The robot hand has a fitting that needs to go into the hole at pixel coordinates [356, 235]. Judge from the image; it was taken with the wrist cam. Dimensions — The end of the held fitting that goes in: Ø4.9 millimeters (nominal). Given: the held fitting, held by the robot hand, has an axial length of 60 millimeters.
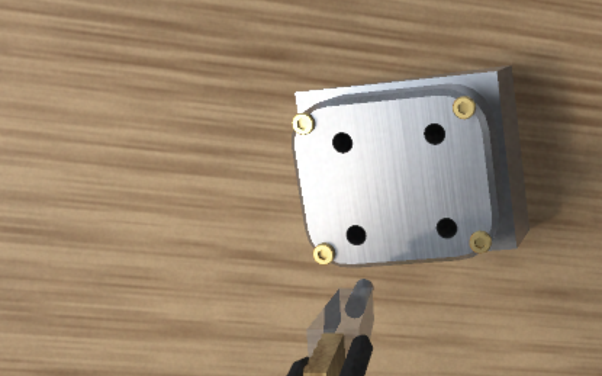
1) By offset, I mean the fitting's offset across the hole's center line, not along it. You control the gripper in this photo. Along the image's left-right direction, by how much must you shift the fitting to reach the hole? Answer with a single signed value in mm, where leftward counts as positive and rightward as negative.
+5.5 mm

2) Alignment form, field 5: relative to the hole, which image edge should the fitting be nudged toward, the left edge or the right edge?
Left edge

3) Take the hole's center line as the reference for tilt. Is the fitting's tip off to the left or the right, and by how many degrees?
The left, 7.6°

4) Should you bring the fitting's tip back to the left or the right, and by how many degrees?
The right, 7.6°

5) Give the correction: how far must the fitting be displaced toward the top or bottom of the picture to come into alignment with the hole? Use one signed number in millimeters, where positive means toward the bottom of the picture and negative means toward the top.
-10.6 mm

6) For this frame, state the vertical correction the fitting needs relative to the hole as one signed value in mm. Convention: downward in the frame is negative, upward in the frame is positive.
+10.6 mm
